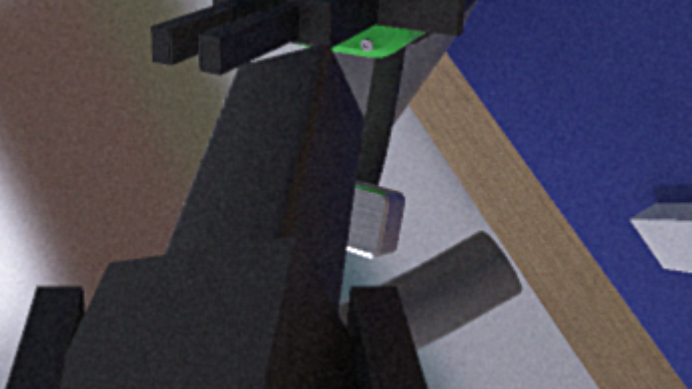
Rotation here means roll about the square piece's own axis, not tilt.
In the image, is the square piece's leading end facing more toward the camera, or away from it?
Away

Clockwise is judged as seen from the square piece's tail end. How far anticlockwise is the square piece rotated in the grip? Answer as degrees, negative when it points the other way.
27

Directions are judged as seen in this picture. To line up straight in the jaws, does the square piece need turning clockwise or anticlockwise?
Clockwise
